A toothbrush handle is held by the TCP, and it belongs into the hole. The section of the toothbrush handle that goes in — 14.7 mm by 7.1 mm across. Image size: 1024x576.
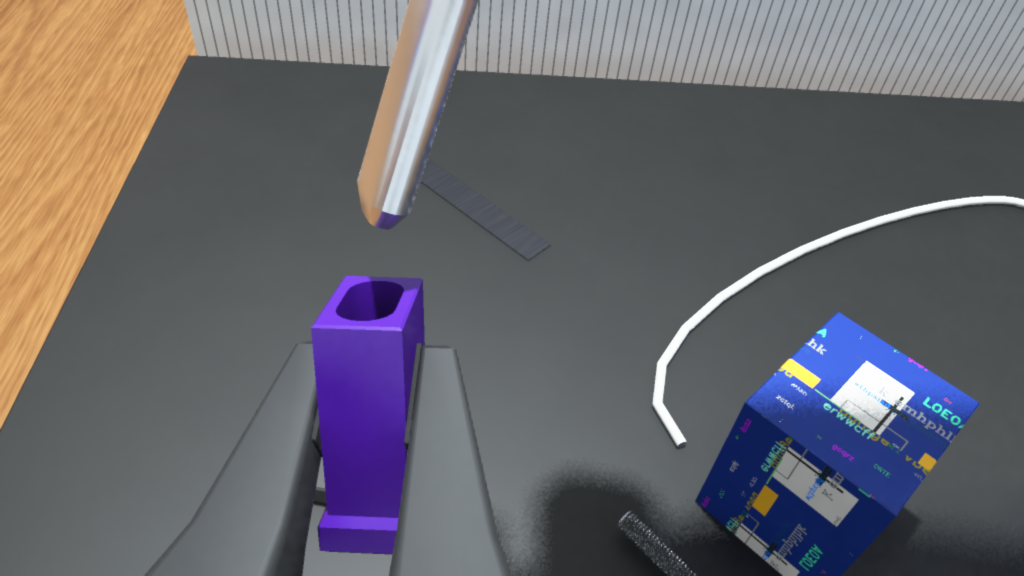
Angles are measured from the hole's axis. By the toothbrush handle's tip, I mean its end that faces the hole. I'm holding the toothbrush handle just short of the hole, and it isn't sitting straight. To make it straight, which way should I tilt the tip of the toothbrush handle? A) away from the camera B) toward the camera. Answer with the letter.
B
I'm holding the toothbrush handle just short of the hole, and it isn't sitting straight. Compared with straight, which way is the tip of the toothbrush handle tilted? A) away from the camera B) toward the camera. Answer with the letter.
A
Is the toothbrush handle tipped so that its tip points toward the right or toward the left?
Its tip points toward the left.
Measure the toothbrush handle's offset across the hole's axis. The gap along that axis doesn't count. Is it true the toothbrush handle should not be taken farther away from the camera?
Yes
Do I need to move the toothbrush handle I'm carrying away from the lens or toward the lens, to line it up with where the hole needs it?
I need to move it toward the lens.
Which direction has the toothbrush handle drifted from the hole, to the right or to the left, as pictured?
It has drifted to the right.
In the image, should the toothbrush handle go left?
Yes
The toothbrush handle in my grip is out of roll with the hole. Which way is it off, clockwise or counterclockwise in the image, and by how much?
Counterclockwise, by 27°.
